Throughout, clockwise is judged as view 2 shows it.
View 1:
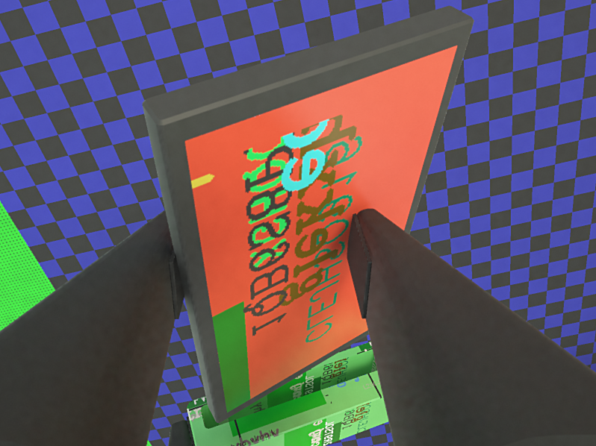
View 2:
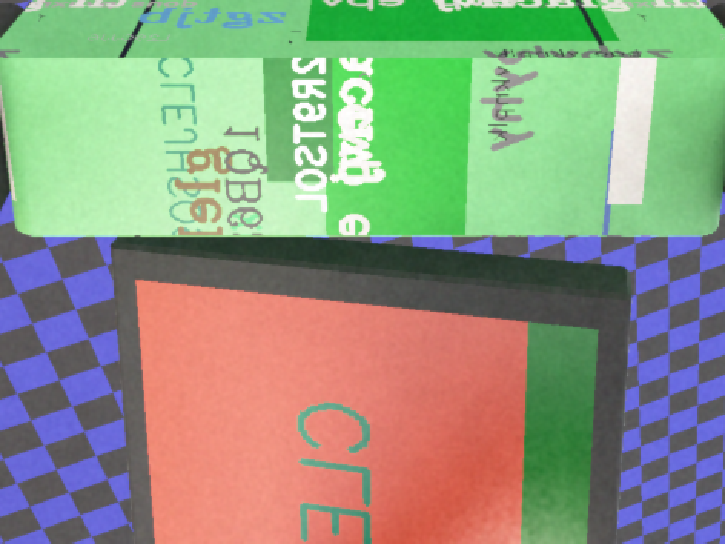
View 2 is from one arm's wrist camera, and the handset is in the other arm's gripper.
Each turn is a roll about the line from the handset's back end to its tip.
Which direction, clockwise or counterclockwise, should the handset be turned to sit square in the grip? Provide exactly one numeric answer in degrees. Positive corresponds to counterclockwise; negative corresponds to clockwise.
31
